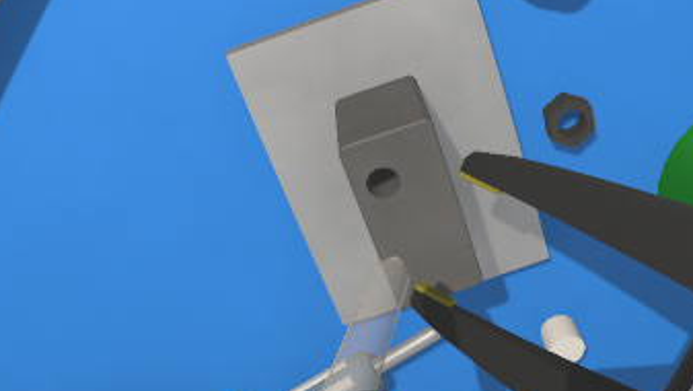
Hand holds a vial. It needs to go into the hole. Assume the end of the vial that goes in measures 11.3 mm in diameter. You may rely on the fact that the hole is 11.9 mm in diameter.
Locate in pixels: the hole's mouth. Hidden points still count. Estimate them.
[383, 183]
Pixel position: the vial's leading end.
[396, 260]
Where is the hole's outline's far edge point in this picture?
[386, 198]
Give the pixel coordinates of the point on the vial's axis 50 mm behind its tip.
[362, 354]
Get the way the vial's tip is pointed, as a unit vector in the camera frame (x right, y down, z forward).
[0.22, -0.33, 0.92]
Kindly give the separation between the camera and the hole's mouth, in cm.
27.1 cm
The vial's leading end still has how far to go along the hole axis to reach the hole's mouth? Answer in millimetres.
45.2 mm
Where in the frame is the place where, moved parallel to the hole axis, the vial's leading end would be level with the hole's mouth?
[383, 192]
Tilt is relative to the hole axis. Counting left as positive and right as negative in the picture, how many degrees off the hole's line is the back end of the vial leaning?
14°
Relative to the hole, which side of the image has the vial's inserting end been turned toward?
Right
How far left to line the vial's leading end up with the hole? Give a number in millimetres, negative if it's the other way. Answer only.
-0.6
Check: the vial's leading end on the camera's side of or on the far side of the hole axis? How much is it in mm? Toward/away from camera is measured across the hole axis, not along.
far side, 3.4 mm
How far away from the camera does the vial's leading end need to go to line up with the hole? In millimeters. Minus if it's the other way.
-3.4
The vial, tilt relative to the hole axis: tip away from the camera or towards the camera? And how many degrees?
away, 7°
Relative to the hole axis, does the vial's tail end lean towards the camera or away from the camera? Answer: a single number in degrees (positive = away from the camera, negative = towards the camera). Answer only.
-7
